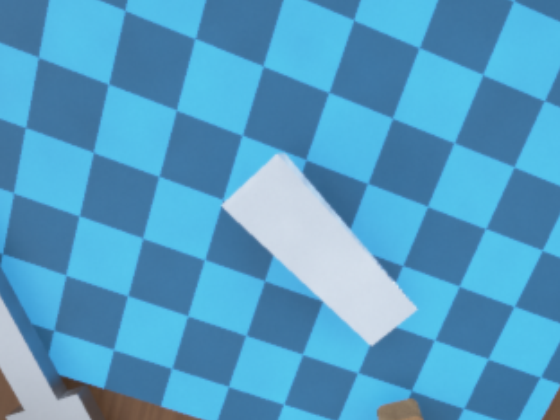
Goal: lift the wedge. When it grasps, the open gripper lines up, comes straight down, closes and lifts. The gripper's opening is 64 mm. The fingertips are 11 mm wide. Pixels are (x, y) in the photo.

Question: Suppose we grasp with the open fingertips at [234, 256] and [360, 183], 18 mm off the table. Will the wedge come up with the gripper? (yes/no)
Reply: yes
